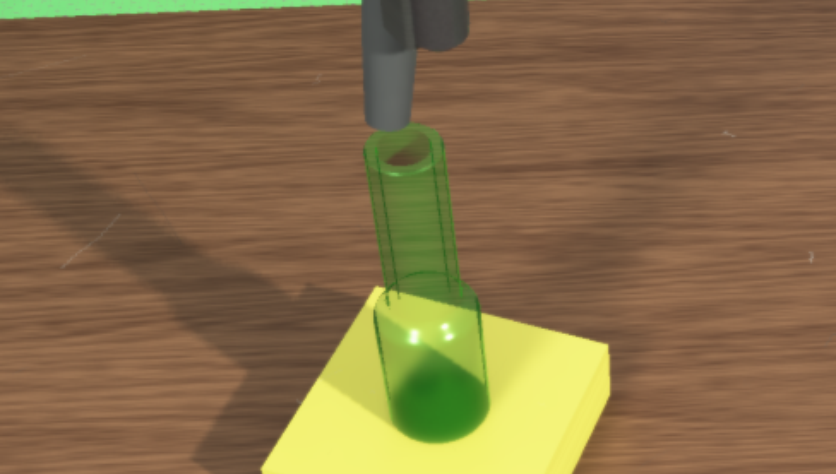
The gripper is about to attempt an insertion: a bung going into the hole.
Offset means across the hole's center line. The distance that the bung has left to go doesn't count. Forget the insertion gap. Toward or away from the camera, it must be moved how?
Away from the camera
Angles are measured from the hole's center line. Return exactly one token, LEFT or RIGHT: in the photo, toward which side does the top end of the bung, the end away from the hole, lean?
RIGHT
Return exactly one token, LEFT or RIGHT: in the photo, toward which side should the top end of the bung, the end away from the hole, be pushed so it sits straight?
LEFT
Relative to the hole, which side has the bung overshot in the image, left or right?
Left
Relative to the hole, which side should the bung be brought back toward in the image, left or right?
Right
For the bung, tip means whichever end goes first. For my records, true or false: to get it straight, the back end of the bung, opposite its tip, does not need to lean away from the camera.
True
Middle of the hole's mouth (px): [403, 147]
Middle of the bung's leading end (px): [387, 118]
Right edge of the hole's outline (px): [431, 143]
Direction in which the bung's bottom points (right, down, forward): [-0.12, 0.76, 0.64]
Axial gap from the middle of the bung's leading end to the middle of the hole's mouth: 10.6 mm
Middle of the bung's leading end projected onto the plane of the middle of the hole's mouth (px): [393, 157]
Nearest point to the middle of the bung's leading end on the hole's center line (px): [398, 108]
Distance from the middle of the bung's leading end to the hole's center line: 3.7 mm
